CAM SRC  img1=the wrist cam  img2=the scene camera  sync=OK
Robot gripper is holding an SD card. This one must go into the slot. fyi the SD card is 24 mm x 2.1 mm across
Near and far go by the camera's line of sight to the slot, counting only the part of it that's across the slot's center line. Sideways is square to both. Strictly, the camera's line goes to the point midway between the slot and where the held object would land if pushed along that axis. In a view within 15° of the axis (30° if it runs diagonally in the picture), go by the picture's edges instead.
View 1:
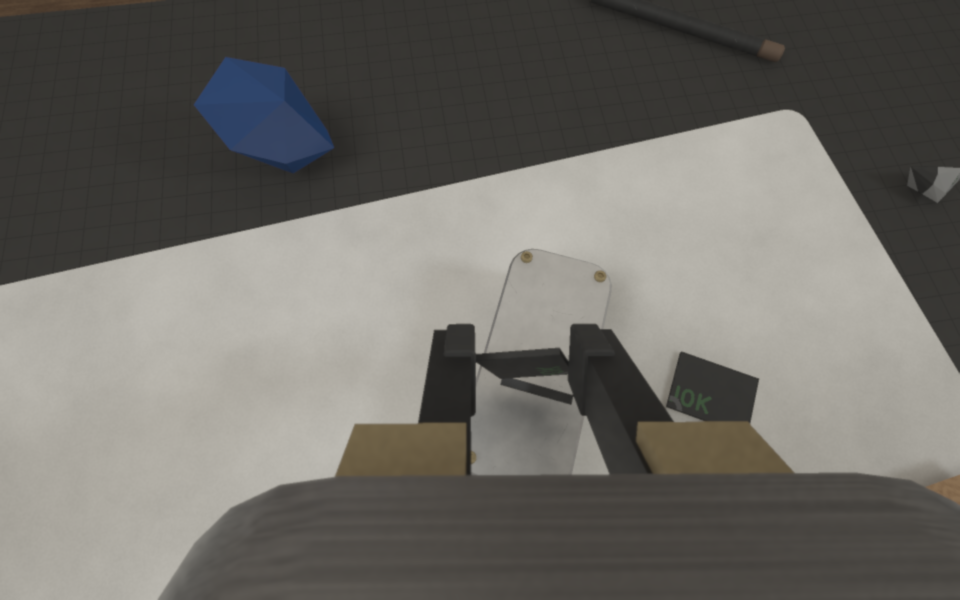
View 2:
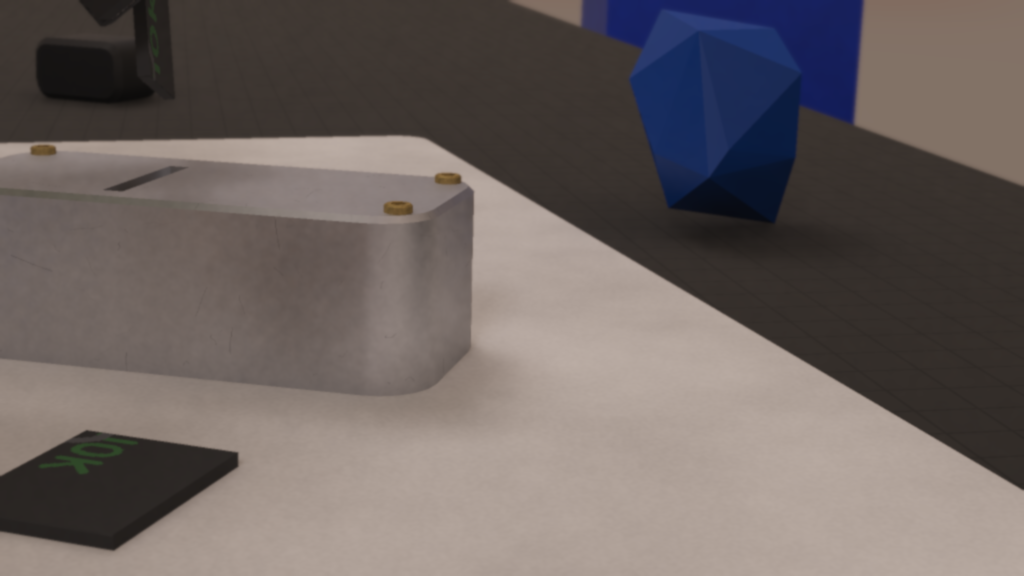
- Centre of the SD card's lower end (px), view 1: [536, 373]
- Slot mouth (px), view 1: [536, 389]
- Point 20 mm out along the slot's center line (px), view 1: [543, 374]
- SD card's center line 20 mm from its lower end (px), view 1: [524, 362]
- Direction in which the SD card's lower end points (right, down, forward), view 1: [0.26, 0.28, 0.92]
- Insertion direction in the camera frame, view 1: [-0.01, 0.38, 0.92]
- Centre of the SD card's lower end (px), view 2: [157, 88]
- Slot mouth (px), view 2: [147, 178]
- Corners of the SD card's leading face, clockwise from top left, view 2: [137, 77], [150, 76], [175, 99], [163, 100]
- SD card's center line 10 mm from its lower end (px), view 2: [153, 30]
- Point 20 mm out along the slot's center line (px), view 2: [144, 59]
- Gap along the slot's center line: 15.0 mm
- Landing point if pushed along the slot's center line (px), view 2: [159, 176]
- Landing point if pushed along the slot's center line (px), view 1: [531, 385]
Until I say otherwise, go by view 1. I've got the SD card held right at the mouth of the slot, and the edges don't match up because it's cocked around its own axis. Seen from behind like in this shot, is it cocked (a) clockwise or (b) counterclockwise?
b
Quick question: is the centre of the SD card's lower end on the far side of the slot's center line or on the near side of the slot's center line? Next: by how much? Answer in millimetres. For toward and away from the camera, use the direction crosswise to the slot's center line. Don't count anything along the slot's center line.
0.9 mm to the far side
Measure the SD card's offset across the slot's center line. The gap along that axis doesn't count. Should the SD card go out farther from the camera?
No
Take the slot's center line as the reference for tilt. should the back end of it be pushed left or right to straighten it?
right
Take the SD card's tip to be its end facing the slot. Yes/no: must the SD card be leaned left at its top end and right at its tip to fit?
no
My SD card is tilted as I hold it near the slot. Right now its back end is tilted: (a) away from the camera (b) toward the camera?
b
